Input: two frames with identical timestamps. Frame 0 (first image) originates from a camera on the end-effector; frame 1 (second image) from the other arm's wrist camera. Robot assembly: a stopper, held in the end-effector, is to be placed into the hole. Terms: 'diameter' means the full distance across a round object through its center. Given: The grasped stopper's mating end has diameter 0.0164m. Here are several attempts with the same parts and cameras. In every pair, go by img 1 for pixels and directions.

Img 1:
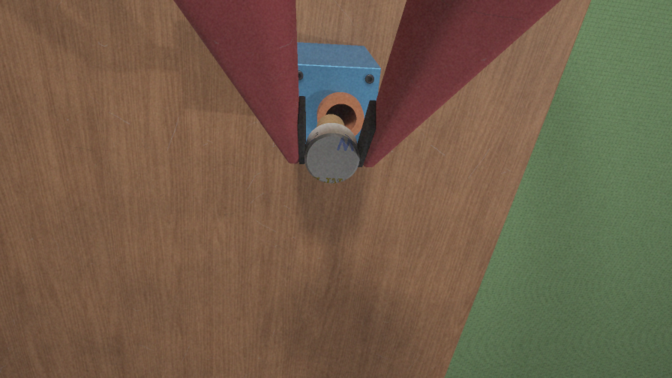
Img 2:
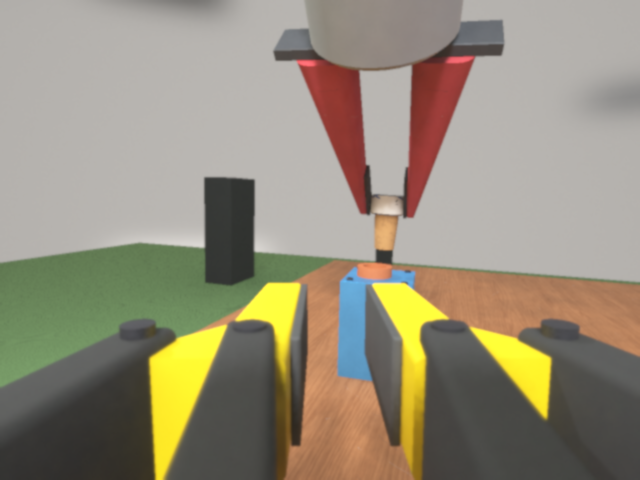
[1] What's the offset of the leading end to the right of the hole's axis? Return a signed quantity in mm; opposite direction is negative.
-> -5.9

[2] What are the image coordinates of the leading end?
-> [330, 127]

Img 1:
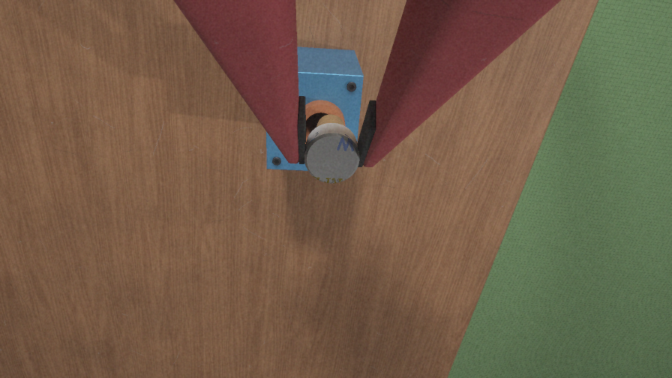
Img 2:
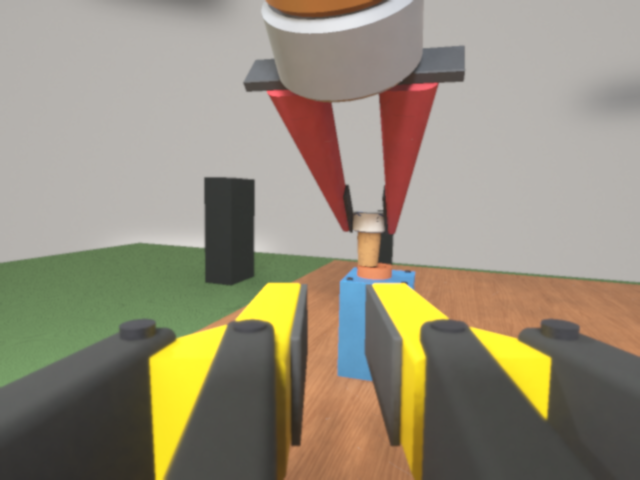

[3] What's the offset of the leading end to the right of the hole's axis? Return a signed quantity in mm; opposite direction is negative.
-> 5.0

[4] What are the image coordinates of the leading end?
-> [330, 127]

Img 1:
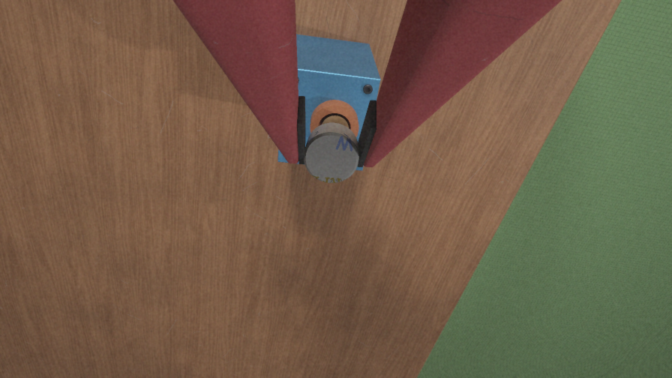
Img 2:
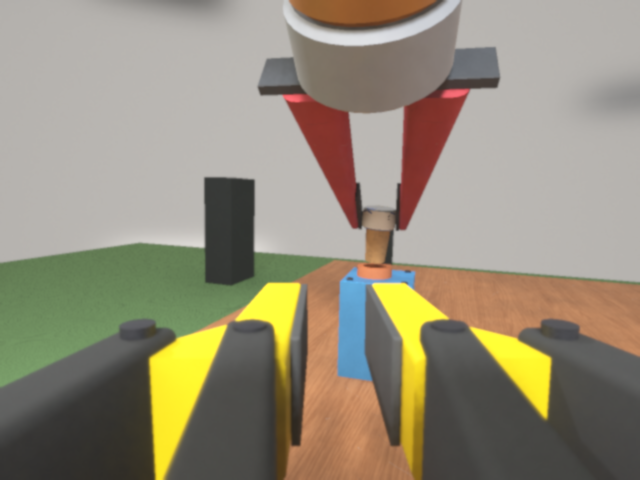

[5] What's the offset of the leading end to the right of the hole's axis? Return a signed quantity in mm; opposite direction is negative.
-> 0.2

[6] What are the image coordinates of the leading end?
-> [334, 129]

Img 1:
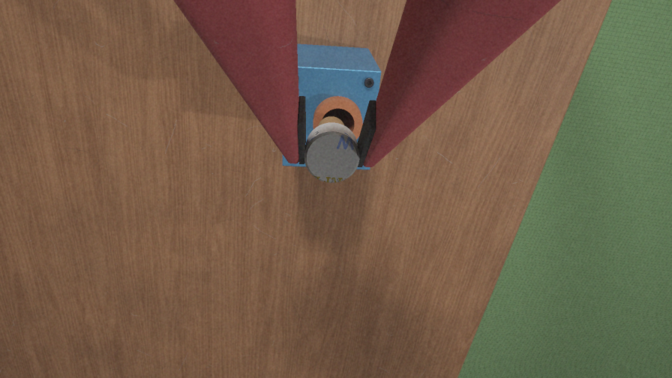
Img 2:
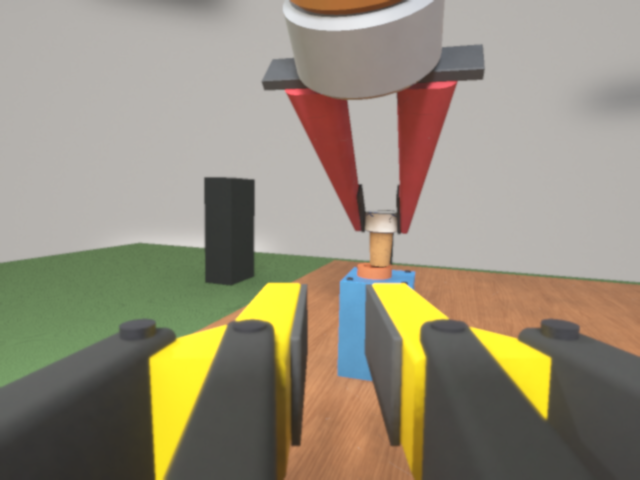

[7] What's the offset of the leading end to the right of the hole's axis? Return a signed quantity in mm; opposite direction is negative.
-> -3.5

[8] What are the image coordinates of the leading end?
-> [331, 129]
